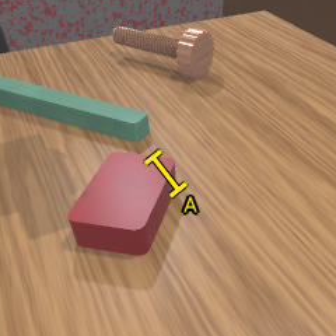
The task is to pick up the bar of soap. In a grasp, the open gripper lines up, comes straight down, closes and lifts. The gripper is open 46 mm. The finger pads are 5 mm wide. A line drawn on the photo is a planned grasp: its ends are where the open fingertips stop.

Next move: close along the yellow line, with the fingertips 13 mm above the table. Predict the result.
It slips out as the fingers close.
